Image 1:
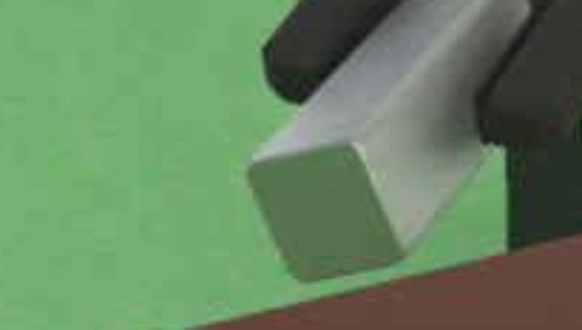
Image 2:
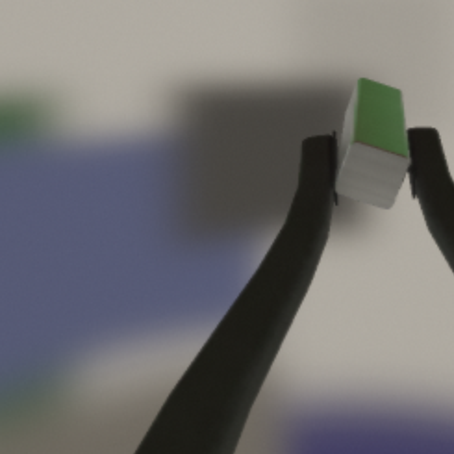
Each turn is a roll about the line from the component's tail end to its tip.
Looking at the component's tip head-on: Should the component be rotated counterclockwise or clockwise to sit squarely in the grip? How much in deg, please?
Clockwise, 23 degrees
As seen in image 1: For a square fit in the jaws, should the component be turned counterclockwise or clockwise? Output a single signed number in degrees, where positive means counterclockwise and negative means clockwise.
-23
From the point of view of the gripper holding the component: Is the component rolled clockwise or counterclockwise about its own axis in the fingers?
Clockwise
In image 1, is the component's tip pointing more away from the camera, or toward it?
Toward
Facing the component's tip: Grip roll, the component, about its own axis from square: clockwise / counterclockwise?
Counterclockwise
